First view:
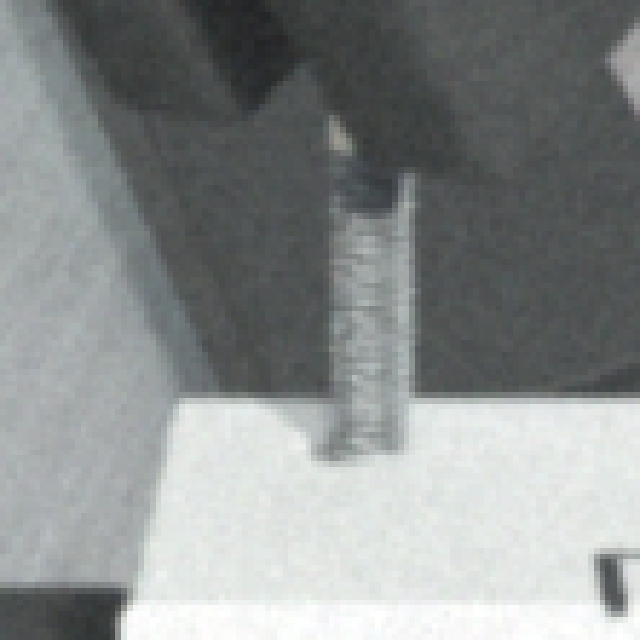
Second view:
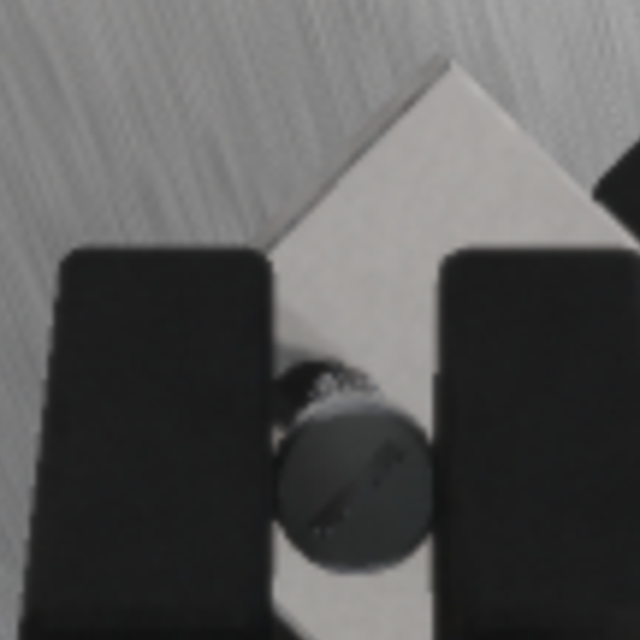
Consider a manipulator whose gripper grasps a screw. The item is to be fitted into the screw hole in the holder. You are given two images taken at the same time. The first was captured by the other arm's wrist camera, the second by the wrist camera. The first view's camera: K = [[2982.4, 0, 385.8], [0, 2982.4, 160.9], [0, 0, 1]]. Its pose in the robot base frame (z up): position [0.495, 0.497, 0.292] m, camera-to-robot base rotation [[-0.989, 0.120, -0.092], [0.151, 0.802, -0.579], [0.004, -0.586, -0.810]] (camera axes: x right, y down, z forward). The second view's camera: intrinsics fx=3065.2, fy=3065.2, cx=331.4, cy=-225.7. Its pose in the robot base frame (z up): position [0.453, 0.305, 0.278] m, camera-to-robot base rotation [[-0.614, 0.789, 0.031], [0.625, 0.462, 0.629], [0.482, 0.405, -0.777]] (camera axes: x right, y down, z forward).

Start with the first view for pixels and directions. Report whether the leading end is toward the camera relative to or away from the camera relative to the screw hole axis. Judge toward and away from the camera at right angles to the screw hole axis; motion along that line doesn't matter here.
toward
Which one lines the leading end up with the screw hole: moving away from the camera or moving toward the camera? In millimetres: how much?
1.3 mm away
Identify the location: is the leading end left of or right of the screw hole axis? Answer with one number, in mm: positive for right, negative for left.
+1.4
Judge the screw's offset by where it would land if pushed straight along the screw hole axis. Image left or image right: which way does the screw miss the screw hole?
Image right
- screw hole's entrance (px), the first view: [345, 445]
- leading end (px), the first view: [372, 450]
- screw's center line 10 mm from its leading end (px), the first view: [372, 253]
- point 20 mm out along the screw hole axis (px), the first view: [343, 48]
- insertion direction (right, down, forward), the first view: [0.00, 0.98, 0.22]
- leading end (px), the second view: [346, 403]
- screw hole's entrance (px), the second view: [311, 404]
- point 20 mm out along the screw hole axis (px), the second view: [313, 460]
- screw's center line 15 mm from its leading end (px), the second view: [351, 443]
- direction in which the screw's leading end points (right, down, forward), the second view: [-0.01, 0.08, 1.00]
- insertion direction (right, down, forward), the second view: [-0.01, 0.08, 1.00]
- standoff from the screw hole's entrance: 0.1 mm
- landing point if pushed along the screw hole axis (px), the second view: [346, 402]
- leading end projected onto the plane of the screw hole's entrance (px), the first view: [372, 453]
